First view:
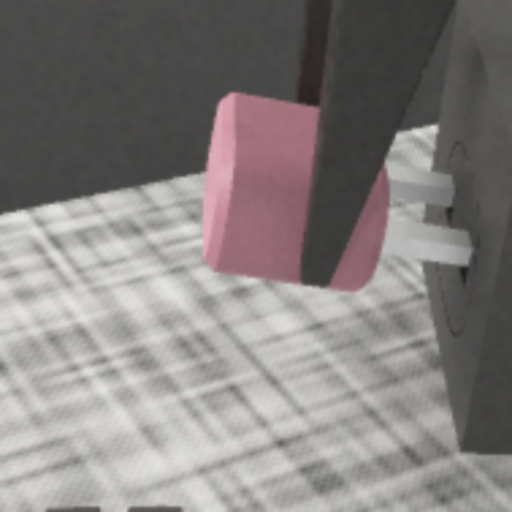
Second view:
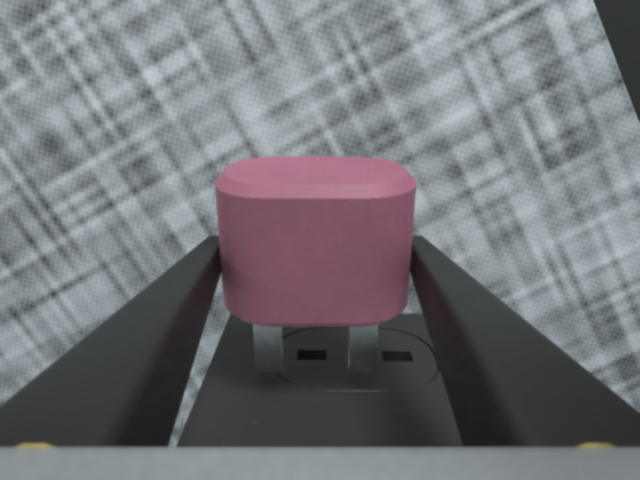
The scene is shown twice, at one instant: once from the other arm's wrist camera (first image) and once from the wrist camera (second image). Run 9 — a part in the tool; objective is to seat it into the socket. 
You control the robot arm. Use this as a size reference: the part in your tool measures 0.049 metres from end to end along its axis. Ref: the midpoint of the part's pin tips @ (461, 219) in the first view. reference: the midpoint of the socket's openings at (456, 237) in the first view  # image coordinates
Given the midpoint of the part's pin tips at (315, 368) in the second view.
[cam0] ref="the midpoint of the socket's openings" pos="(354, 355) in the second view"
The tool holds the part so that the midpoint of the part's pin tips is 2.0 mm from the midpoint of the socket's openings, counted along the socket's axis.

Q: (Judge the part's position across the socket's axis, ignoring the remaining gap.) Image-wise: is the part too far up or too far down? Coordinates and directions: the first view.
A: Too far up
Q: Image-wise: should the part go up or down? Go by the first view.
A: Down
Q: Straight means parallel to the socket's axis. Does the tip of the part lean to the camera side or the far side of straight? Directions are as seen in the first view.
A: It leans to the far side, by 4°.
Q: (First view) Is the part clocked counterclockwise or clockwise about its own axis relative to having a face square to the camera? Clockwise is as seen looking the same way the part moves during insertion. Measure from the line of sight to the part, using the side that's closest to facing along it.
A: clockwise
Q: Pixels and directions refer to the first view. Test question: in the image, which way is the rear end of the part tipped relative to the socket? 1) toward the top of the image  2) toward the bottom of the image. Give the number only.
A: 1
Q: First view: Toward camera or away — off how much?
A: 14 mm toward the camera.
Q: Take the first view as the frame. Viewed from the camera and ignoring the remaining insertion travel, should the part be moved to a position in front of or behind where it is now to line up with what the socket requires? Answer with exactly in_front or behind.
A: behind
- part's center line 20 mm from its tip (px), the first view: (362, 202)
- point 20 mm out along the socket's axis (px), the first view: (360, 232)
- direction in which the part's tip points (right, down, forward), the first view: [0.96, 0.14, 0.24]
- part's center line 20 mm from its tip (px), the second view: (315, 294)
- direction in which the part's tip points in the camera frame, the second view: [0.00, 0.92, 0.39]
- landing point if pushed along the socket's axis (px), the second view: (315, 375)
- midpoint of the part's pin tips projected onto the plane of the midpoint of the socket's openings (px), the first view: (471, 219)
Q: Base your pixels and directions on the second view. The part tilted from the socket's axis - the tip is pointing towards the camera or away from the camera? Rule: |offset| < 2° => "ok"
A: away
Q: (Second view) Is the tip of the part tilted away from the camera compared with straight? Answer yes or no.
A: yes
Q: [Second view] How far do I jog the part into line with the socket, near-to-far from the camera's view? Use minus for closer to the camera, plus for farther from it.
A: +11 mm
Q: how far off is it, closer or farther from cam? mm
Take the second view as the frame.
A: closer, 11 mm
